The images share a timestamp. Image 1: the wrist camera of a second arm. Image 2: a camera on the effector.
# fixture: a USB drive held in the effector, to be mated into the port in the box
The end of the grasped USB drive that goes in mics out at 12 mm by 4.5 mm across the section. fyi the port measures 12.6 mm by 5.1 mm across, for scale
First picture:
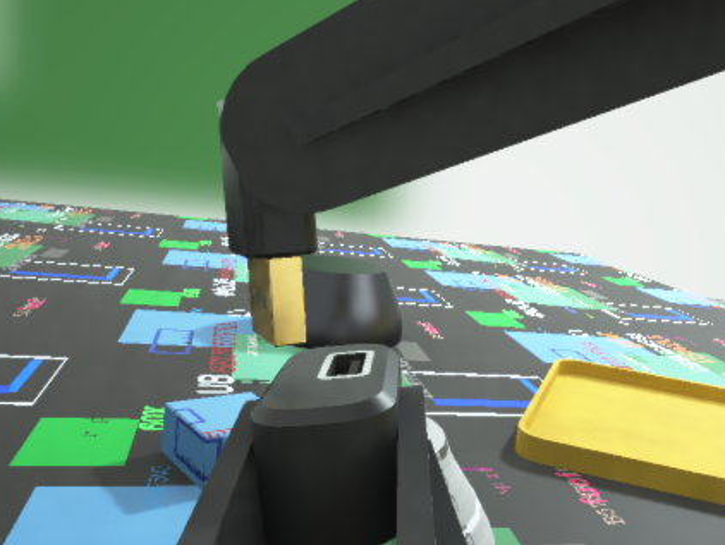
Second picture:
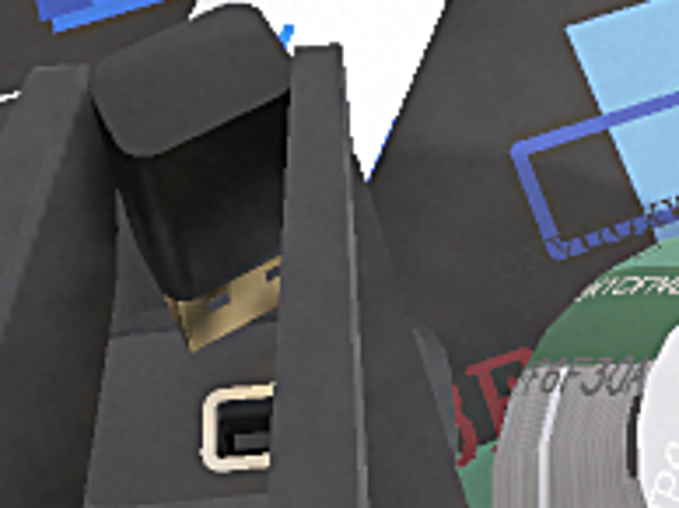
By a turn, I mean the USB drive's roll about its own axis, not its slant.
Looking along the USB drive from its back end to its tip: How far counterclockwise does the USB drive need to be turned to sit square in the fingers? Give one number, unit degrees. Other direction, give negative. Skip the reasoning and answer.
-25.7
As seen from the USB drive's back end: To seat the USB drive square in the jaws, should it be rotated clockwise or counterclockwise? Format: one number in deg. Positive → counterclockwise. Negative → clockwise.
-25.7
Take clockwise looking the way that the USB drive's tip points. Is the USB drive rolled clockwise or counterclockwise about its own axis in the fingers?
counterclockwise
